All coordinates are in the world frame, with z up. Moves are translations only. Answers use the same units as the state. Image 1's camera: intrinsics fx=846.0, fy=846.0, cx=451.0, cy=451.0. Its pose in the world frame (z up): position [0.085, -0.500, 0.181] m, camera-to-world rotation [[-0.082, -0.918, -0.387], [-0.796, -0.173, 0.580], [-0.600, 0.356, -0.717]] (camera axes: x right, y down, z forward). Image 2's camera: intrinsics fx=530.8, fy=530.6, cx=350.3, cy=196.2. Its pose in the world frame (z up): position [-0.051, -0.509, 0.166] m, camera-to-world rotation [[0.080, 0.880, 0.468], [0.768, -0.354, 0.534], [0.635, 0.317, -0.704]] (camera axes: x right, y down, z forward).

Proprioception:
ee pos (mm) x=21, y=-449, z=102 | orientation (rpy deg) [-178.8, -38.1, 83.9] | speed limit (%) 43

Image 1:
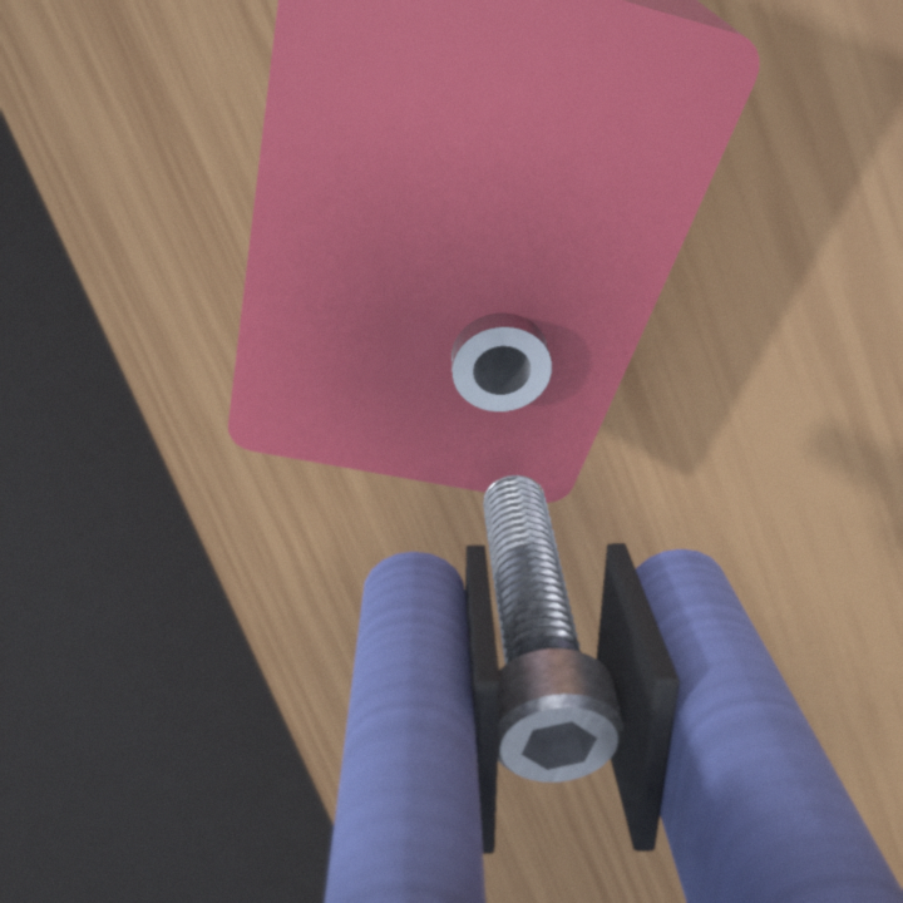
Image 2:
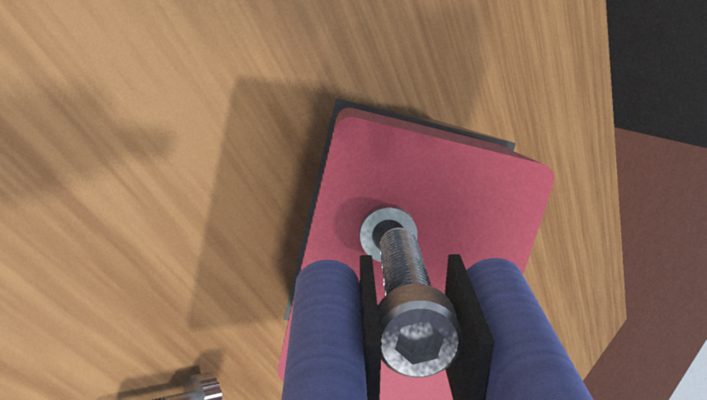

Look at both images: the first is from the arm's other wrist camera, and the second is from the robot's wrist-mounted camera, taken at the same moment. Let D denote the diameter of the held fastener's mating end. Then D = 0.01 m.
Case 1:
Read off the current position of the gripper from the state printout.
x=21, y=-449, z=102
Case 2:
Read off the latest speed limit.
43%
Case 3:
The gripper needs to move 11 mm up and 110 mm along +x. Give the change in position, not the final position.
x=110, y=0, z=11
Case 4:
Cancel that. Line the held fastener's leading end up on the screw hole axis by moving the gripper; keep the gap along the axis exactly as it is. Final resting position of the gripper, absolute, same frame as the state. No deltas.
x=27, y=-450, z=103
